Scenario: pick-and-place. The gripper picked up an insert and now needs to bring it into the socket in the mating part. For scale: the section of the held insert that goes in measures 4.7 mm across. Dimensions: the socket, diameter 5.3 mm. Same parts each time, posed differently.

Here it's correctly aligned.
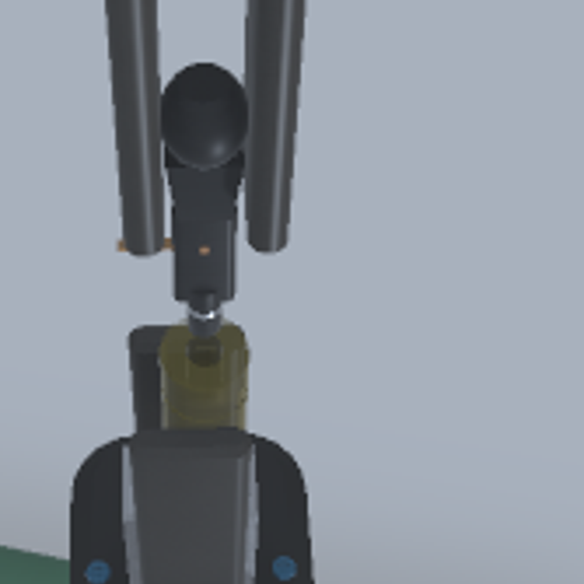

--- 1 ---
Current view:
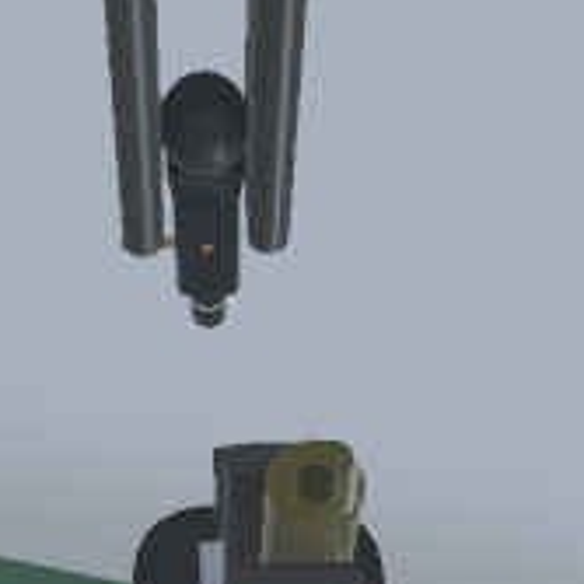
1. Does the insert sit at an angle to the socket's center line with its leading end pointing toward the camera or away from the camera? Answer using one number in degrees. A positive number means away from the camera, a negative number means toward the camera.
2.3
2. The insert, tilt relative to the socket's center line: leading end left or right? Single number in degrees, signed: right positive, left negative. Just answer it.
0.3

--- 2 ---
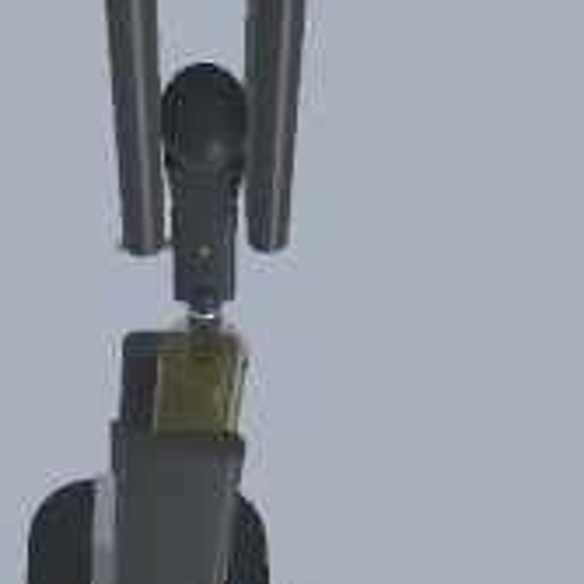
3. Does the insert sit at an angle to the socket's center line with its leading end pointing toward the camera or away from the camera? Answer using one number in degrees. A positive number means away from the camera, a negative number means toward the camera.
4.9
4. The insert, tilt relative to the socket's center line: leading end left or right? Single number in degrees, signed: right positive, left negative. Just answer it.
3.6

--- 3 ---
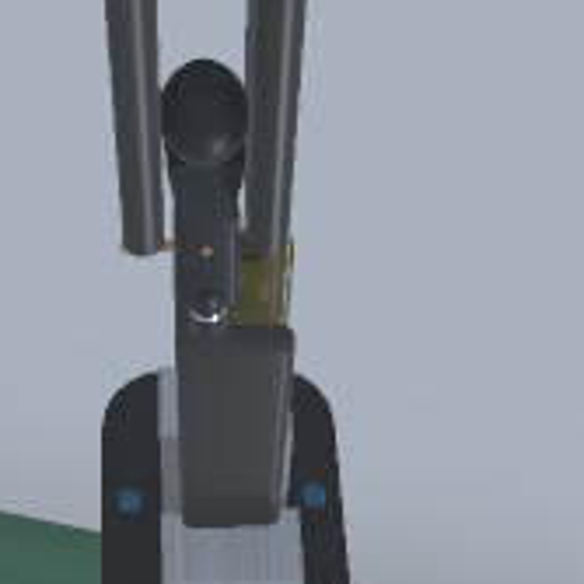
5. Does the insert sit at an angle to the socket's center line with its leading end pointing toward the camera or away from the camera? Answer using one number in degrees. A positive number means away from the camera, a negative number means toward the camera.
-1.5
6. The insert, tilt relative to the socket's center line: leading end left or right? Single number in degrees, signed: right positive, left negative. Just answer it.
0.7
